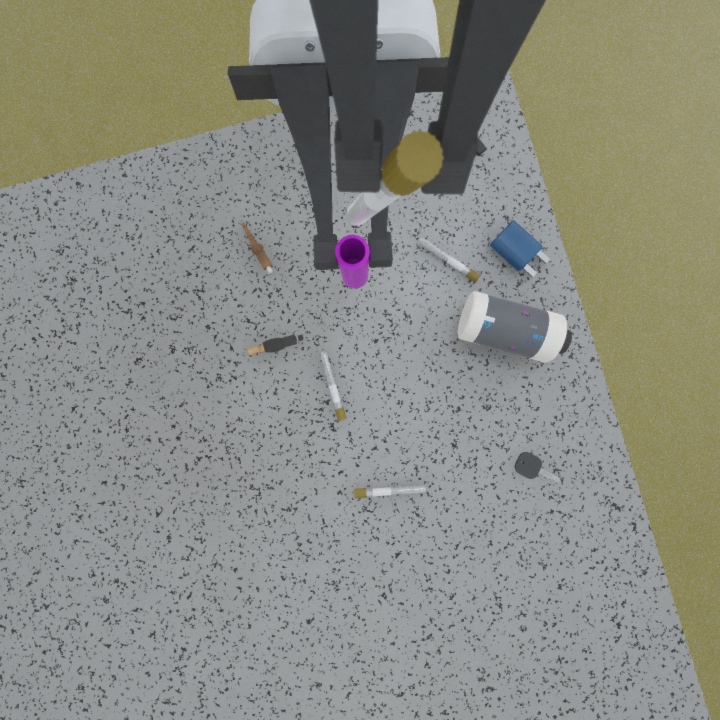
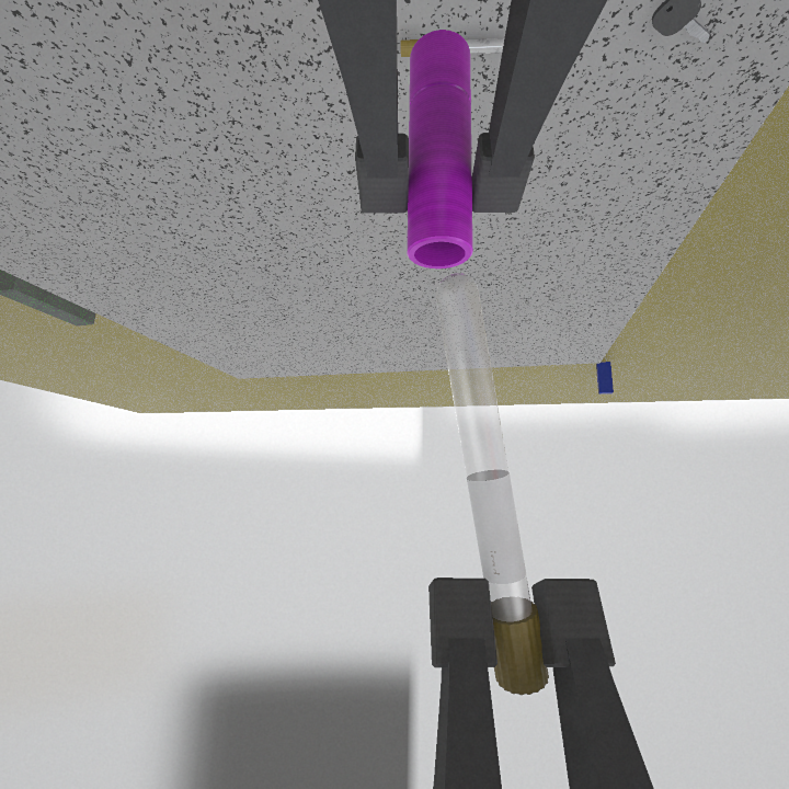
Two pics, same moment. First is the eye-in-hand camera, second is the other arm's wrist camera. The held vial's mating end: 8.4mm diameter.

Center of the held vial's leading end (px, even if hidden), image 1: (354, 216)
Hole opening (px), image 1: (352, 251)
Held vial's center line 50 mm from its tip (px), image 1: (384, 189)
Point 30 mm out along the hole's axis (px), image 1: (349, 228)
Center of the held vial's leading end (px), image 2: (453, 274)
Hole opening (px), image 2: (439, 254)
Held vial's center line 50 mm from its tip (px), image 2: (495, 523)
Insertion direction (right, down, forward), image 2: [0.02, -0.99, 0.17]
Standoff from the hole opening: 10.2 mm
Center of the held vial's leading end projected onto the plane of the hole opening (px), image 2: (453, 227)
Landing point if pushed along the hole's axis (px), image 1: (355, 224)
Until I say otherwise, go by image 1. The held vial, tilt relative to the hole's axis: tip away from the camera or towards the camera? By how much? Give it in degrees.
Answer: Away, 12°
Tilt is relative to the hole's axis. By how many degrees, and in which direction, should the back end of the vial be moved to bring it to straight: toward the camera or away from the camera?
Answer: 12°, away from the camera
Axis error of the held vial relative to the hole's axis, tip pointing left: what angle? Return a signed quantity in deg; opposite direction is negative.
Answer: 10
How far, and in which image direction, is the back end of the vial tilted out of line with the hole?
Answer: 10° to the right
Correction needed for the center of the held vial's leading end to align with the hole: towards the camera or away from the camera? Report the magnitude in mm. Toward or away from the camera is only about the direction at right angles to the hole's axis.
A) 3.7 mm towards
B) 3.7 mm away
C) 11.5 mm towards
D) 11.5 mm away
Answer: C
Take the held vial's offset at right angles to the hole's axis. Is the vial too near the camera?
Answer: No
